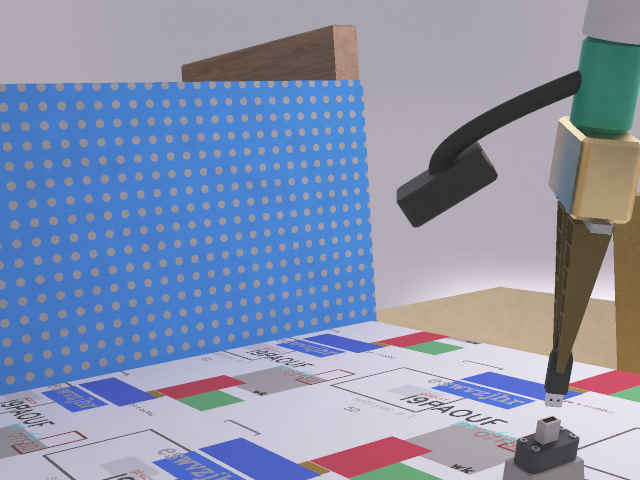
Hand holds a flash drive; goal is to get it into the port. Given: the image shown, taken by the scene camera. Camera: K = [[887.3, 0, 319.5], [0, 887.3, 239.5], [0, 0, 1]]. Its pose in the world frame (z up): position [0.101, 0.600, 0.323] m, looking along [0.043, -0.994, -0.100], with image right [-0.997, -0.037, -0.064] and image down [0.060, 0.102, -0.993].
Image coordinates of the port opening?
[549, 419]
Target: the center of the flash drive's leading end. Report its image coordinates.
[552, 405]
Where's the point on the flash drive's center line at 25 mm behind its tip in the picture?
[558, 375]
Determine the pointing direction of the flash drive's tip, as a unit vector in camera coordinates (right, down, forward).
[-0.08, 0.95, 0.31]
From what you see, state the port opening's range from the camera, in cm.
69.6 cm
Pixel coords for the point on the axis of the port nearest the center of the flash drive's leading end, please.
[551, 405]
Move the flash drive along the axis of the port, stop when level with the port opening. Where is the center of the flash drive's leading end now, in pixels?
[550, 419]
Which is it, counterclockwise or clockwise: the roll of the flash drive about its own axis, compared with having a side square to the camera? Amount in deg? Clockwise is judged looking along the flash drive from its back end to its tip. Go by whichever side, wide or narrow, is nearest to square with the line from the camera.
Unclear from this view: probably between 4° clockwise and 24° counterclockwise. A closer look or another angle would help.
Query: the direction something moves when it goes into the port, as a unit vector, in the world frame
[0.15, -0.20, -0.97]
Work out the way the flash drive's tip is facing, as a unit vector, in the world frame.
[0.15, -0.20, -0.97]
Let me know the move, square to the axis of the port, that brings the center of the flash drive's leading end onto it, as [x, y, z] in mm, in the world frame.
[0.8, 0.4, 0.0]
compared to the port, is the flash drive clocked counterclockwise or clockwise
clockwise
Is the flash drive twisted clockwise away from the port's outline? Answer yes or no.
Yes
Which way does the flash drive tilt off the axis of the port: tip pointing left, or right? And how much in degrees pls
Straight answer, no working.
0°
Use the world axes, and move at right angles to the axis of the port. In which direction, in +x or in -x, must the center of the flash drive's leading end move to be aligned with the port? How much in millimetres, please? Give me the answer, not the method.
+x, 1 mm
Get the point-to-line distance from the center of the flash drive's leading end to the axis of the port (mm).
1 mm
